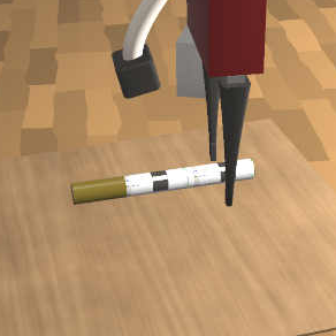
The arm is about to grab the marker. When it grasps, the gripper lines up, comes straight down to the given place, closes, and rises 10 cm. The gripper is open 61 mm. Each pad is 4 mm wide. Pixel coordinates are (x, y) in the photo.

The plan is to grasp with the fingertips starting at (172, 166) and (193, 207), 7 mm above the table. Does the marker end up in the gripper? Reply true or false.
true
